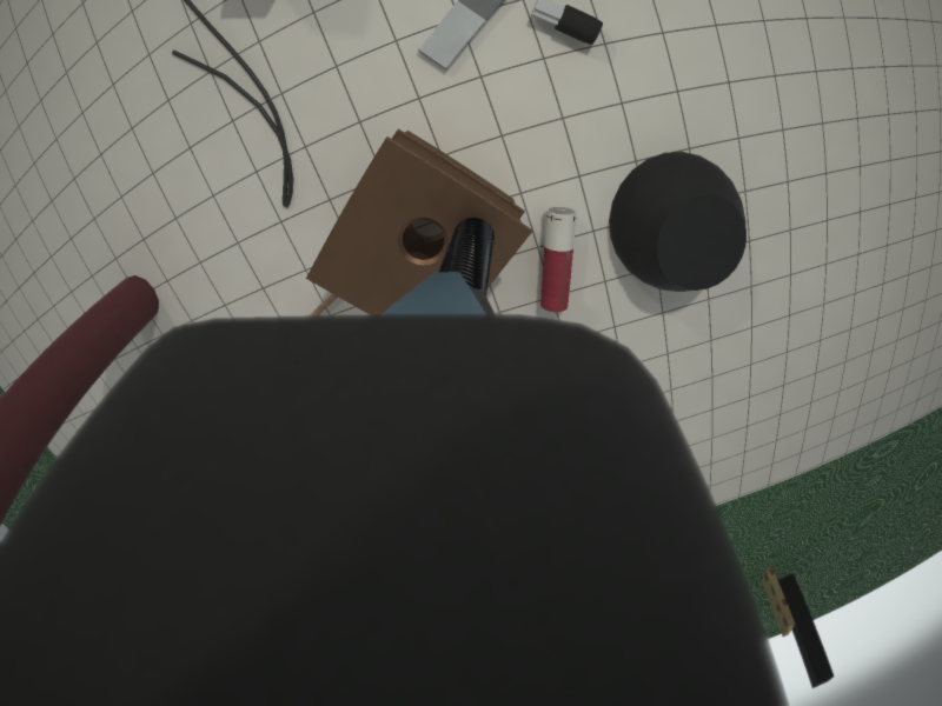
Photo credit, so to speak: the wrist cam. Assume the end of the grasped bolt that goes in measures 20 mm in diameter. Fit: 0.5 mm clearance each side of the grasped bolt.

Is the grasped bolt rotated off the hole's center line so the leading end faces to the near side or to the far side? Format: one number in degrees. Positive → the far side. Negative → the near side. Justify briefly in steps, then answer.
Leading end at x=474, y=235
30 mm back along its center line: x=468, y=258
If it were straight, that would be at x=474, y=258
The difference has a component of 1.2 px to the far side
At about 2.18 px/mm, that's 1.2 / 2.18 = 0.6 mm
Its tail end leans asin(0.6 / 30) = 1° that way, so its leading end points to the near side
Answer: -1

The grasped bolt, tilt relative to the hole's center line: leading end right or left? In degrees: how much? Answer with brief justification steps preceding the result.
Leading end at x=474, y=235
30 mm back along its center line: x=468, y=258
If it were straight, that would be at x=474, y=258
The difference has a component of 6.3 px left
At about 2.36 px/mm, that's 6.3 / 2.36 = 2.7 mm
Its tail end leans asin(2.7 / 30) = 5° that way, so its leading end points right
Answer: Right, 5 deg

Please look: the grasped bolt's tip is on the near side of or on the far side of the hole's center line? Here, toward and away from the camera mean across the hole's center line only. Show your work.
Leading end at x=474, y=235, hole at x=422, y=241
Gap along the axis ≈ 1.0 mm
Pushed straight in, it lands at x=474, y=235
Its miss has a component of 13.0 px to the near side
Scale that way ≈ 1.92 px/mm
Offset = 13.0 / 1.92 = 6.8 mm
Answer: Near side

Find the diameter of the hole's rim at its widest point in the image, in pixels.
43 px

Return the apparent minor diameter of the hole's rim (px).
40 px

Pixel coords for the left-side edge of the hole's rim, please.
x=401, y=239

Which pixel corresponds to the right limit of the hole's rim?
x=444, y=244

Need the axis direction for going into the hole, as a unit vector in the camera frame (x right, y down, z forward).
[0.00, -0.55, 0.83]

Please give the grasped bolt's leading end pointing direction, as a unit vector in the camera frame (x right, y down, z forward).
[0.09, -0.55, 0.83]

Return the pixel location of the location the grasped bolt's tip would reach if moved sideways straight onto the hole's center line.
x=422, y=242
